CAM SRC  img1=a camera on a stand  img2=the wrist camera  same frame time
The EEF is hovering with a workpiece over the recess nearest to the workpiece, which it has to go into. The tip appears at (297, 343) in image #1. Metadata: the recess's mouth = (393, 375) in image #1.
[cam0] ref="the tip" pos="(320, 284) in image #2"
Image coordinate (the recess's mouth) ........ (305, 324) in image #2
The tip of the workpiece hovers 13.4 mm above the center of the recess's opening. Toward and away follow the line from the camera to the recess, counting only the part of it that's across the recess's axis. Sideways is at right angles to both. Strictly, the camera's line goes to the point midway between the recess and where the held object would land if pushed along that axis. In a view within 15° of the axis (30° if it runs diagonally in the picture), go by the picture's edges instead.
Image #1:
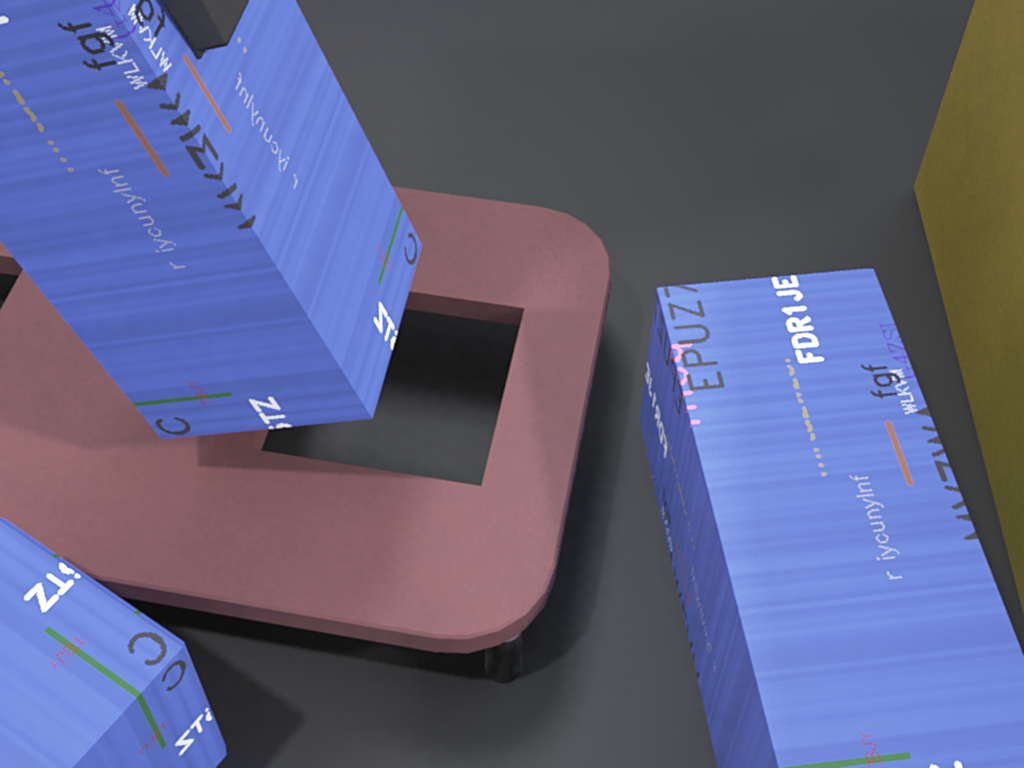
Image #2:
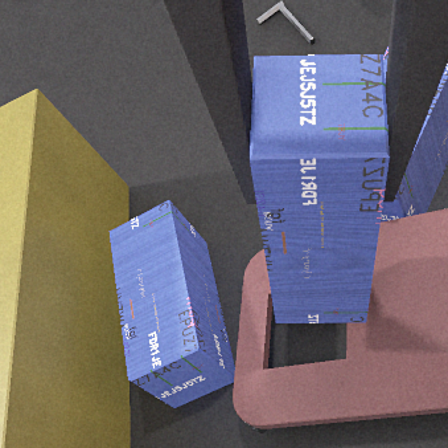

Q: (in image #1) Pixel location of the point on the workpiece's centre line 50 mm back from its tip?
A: (102, 44)
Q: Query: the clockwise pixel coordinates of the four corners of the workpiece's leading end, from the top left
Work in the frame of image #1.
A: (234, 279), (418, 253), (370, 418), (170, 437)
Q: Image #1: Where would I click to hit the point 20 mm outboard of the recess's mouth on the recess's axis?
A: (383, 284)
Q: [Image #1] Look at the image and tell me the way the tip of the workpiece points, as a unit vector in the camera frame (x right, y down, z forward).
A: [0.32, 0.64, 0.69]
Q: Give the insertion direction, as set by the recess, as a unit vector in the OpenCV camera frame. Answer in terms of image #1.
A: [-0.01, 0.61, 0.79]
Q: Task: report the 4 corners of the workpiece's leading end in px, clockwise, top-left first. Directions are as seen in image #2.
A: (279, 250), (361, 248), (363, 321), (278, 322)
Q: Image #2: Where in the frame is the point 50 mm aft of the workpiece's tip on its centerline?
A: (319, 189)
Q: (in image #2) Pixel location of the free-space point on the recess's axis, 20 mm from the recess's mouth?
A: (284, 297)
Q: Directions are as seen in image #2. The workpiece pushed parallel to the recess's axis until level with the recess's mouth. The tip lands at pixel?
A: (332, 303)
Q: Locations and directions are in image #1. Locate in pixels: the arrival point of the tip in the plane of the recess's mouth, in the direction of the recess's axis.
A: (308, 402)
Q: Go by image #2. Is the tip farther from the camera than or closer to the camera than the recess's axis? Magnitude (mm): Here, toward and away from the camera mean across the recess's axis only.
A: Farther, 0.2 mm
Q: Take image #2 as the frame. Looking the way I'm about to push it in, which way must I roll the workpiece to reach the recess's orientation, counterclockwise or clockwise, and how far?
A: Clockwise, 2°.
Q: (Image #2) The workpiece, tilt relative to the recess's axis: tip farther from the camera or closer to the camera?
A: Farther
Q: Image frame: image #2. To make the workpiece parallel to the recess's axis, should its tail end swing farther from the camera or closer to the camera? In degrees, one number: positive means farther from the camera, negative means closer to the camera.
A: 12
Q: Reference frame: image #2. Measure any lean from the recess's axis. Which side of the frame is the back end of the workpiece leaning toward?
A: Right
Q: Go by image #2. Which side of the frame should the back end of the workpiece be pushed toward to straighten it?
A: Left
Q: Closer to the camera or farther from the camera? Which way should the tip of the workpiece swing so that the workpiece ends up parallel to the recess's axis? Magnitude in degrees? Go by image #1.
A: Farther, 9 degrees
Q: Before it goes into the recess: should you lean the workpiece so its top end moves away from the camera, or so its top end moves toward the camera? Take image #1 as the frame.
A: toward
